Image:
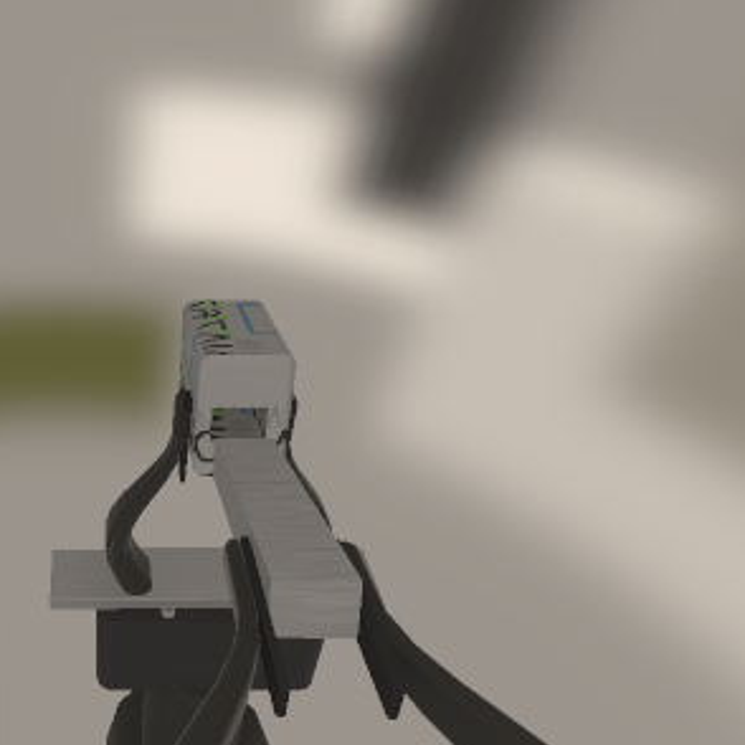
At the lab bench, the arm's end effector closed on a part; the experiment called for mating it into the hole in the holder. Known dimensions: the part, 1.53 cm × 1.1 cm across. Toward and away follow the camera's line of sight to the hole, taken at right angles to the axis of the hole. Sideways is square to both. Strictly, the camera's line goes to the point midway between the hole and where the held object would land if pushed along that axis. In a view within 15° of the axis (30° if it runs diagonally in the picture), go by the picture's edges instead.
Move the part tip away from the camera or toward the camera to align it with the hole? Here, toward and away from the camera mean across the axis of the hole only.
Away

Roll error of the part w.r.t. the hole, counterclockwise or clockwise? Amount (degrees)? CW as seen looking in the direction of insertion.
0.3° clockwise

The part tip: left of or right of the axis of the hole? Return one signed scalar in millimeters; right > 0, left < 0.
-1.8

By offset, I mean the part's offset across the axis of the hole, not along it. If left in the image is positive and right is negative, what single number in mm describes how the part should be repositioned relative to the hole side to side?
-1.8 mm

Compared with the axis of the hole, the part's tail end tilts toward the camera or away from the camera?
Toward

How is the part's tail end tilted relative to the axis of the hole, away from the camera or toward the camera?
Toward
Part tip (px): (243, 458)
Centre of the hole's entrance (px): (238, 425)
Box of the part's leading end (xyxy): [213, 438, 273, 478]
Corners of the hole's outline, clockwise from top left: (212, 407), (268, 407), (264, 442), (209, 442)
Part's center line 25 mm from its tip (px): (262, 499)
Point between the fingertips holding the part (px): (287, 548)
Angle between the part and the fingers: 13.3°
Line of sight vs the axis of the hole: 33.7°
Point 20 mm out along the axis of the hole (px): (252, 465)
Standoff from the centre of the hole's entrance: 19.1 mm
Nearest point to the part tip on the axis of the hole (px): (252, 463)
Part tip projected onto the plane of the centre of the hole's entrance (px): (230, 420)
